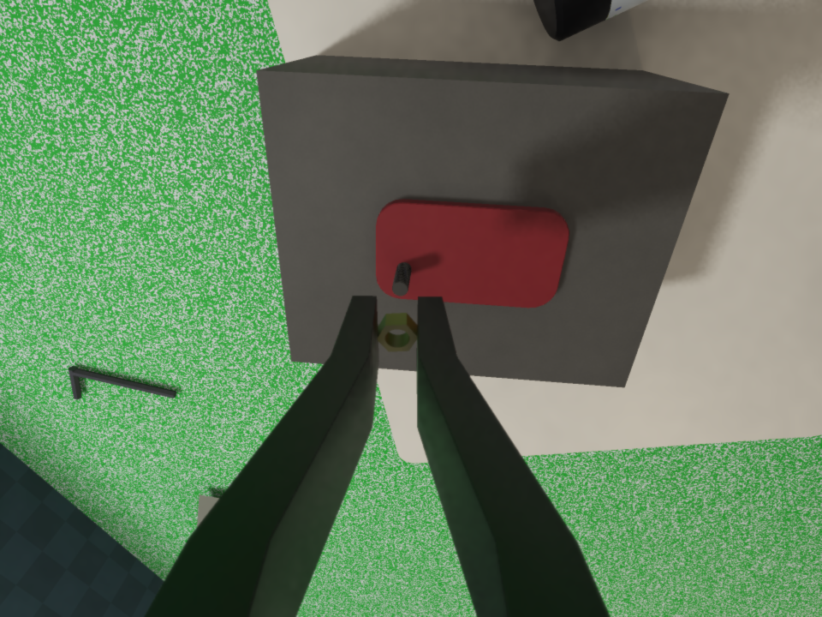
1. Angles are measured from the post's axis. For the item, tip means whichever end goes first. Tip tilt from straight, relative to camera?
8° toward the camera.
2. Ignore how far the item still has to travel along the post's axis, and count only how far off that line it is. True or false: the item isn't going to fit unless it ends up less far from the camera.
False
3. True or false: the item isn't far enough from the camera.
True
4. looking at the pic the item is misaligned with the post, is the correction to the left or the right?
to the left
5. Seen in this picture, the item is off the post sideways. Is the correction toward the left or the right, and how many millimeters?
Toward the left, 1.5 mm
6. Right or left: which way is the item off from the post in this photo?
It's off to the right.
